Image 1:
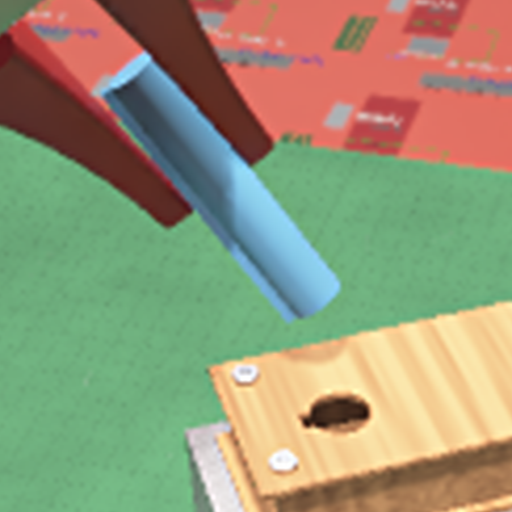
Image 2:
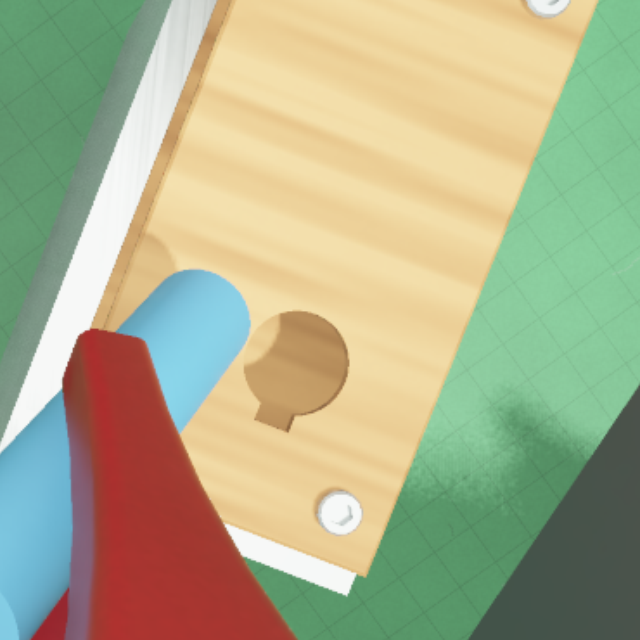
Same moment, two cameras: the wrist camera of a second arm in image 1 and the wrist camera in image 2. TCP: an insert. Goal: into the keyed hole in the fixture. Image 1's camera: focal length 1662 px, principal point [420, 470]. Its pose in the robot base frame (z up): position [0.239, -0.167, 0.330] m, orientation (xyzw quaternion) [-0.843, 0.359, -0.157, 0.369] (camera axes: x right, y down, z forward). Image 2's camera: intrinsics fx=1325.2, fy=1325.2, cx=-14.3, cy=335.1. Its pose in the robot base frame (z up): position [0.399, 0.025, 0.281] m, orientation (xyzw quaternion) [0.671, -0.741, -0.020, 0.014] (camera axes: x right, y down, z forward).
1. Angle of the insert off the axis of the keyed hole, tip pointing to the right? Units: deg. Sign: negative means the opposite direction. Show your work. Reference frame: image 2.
Tip at [199, 317]
30 mm back along its center line: [73, 469]
If it were straight, that would be at [265, 332]
The difference has a component of 181.2 px to the left
At about 13.67 px/mm, that's 181.2 / 13.67 = 13.3 mm
Its tail end leans asin(13.3 / 30) = 26° that way, so its tip points to the right
Answer: 26
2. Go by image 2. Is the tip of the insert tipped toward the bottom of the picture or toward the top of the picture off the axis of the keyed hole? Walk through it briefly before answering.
Tip at [199, 317]
30 mm back along its center line: [73, 469]
If it were straight, that would be at [265, 332]
The difference has a component of 144.6 px toward the bottom of the picture
At about 13.61 px/mm, that's 144.6 / 13.61 = 10.6 mm
Its tail end leans asin(10.6 / 30) = 21° that way, so its tip points toward the top of the picture
Answer: up
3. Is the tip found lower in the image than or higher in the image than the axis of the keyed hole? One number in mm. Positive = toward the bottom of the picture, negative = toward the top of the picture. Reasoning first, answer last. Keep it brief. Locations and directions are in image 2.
Tip at [199, 317], keyed hole at [296, 363]
Gap along the axis ≈ 14.9 mm
Pushed straight in, it lands at [177, 312]
Its miss has a component of 50.6 px toward the top of the picture
Scale that way ≈ 9.52 px/mm
Offset = 50.6 / 9.52 = 5.3 mm
Answer: -5.3
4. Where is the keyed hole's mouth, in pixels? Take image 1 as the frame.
[340, 412]
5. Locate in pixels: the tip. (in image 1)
[316, 298]
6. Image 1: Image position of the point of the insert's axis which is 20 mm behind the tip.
[246, 211]
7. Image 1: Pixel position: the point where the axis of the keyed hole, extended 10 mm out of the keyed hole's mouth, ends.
[338, 368]
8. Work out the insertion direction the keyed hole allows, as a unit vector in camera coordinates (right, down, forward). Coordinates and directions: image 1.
[0.00, 0.73, 0.68]
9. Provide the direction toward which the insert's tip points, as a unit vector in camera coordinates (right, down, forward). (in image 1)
[0.56, 0.68, 0.48]
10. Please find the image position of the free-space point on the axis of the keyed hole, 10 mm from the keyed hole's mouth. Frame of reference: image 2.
[319, 370]
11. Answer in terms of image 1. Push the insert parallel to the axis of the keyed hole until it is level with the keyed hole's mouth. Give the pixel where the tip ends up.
[320, 365]
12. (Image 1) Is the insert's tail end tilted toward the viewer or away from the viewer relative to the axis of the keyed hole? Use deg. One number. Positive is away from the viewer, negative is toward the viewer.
10
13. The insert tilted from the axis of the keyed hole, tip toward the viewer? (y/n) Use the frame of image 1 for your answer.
yes
